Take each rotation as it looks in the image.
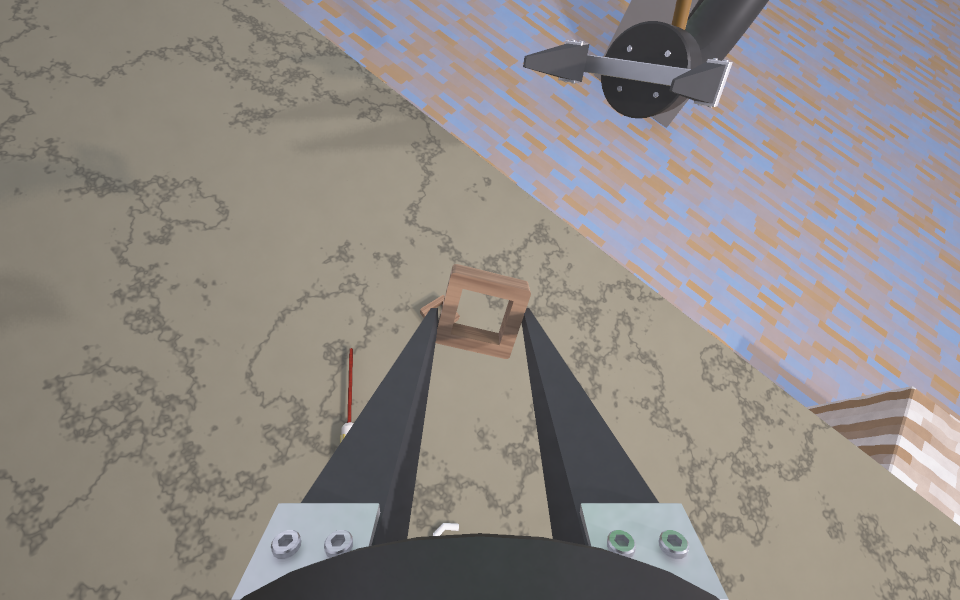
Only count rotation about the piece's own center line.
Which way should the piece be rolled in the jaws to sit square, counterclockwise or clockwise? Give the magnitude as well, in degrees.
counterclockwise, 15 degrees

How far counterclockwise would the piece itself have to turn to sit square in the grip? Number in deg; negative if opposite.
15
